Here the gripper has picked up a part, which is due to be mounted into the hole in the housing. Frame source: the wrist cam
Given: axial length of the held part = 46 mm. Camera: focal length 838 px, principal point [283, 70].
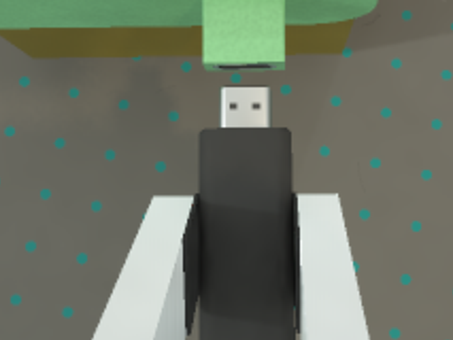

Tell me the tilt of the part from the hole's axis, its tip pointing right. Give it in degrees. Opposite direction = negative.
0
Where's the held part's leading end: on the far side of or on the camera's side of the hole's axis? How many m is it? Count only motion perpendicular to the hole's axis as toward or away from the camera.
0.0000 m
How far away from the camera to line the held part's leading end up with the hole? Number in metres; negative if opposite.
0.0000
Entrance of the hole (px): [244, 66]
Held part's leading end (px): [245, 86]
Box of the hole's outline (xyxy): [218, 64, 271, 68]
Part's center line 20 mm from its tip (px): [246, 211]
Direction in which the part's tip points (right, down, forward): [-0.02, -0.98, 0.17]
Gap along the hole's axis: 0.0033 m
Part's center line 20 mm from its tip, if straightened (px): [245, 211]
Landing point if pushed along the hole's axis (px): [244, 66]
